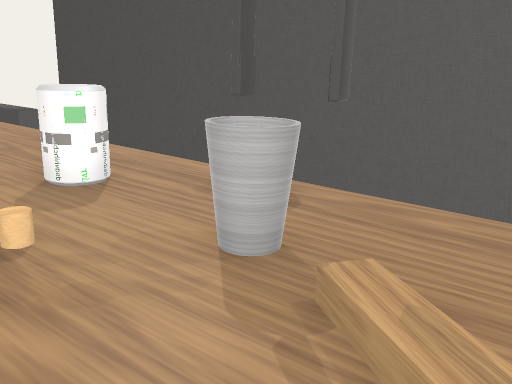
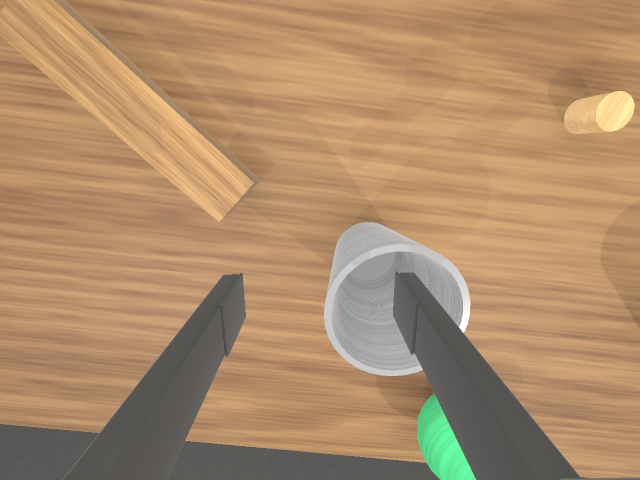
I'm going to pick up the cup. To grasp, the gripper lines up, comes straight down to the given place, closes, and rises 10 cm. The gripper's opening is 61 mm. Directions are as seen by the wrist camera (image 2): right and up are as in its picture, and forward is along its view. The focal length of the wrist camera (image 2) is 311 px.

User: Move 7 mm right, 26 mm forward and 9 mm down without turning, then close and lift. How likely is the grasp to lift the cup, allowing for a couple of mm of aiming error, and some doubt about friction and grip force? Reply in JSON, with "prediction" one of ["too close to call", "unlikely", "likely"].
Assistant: {"prediction": "too close to call"}

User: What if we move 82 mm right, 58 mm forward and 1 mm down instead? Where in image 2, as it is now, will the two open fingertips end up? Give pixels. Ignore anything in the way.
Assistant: (405, 279) and (508, 278)

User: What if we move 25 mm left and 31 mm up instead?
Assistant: (182, 219) and (331, 218)
